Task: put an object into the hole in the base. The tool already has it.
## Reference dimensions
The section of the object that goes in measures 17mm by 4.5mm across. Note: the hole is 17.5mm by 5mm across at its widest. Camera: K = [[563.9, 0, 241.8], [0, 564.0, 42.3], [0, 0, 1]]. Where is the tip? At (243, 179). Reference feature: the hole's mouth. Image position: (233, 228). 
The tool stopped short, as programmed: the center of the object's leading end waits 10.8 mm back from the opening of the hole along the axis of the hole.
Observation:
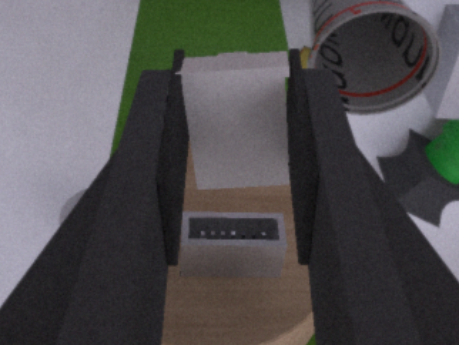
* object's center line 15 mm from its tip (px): (237, 114)
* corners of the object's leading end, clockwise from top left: (199, 174), (287, 169), (289, 185), (197, 191)
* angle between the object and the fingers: 97°
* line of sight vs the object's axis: 48°
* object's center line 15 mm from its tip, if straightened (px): (250, 121)
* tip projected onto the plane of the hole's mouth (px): (238, 216)
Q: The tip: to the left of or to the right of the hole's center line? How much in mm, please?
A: 1 mm right
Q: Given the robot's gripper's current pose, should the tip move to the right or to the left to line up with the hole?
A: left
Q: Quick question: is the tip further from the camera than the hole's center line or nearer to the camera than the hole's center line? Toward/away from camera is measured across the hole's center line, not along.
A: further
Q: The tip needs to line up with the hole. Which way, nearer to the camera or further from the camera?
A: nearer
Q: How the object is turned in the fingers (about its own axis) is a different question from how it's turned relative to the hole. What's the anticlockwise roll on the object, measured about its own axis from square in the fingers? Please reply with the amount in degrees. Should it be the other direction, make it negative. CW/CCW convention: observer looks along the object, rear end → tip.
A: 0
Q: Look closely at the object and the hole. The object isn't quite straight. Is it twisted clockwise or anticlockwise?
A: clockwise
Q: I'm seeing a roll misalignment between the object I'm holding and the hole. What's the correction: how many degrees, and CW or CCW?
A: 2° CCW
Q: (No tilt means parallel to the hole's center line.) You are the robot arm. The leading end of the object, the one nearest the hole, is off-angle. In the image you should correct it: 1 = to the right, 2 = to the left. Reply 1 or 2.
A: 2
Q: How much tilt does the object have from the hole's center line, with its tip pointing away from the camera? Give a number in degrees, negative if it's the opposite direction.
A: -6
